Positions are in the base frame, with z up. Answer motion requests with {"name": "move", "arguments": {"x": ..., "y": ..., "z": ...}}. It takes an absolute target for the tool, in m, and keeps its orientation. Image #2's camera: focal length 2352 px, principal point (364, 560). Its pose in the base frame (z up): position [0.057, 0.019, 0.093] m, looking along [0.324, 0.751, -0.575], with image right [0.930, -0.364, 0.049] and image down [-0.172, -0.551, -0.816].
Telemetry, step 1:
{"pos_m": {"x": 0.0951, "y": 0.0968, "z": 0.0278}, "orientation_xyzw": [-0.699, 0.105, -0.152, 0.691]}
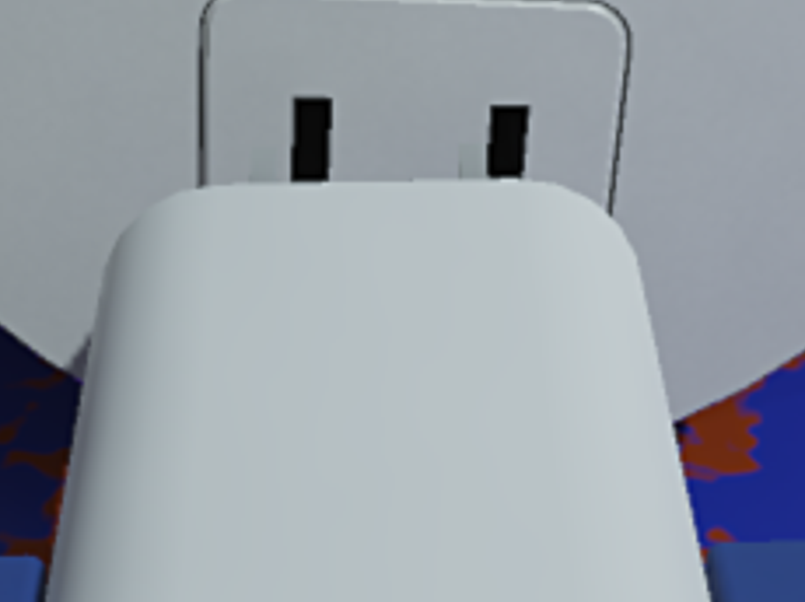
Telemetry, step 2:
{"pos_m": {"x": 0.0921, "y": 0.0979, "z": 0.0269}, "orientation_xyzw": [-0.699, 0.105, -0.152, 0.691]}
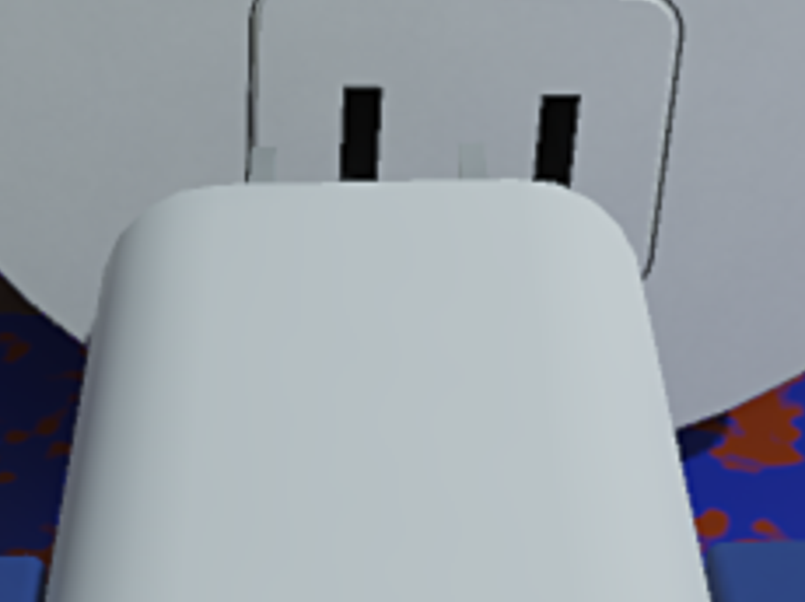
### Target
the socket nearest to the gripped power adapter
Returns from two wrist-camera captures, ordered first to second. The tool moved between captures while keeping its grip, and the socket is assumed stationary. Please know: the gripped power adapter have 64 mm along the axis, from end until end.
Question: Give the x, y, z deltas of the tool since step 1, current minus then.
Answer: {"x": -0.0030, "y": 0.0011, "z": -0.0009}
